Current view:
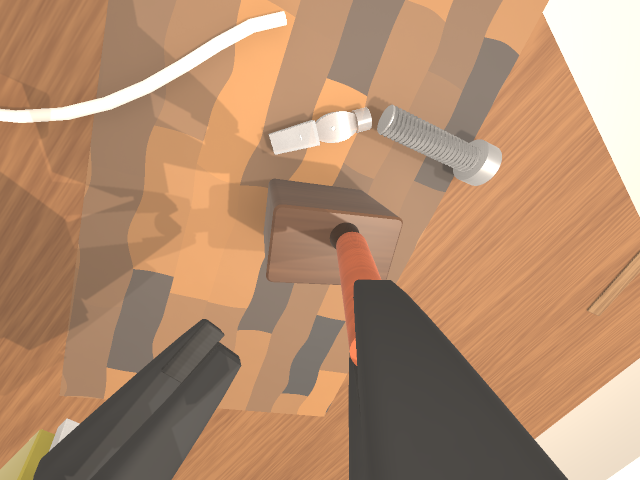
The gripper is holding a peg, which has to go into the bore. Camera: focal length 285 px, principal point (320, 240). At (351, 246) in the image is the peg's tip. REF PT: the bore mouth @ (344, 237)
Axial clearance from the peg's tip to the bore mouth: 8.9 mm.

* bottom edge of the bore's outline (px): (344, 250)
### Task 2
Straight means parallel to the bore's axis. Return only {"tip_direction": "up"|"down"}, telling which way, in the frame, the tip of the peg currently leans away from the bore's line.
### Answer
{"tip_direction": "down"}
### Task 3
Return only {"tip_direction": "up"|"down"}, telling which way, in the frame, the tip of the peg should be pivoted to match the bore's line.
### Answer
{"tip_direction": "up"}
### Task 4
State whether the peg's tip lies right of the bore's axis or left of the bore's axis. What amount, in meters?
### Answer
right, 0.001 m
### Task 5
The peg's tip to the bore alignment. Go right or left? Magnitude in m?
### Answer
left, 0.001 m
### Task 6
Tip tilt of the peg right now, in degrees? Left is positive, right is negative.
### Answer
-11°
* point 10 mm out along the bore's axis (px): (350, 244)
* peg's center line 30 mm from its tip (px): (358, 273)
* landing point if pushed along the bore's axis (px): (346, 239)
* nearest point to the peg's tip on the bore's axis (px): (349, 243)
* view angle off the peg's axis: 24°
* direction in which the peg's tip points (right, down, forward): [0.00, -0.38, 0.93]
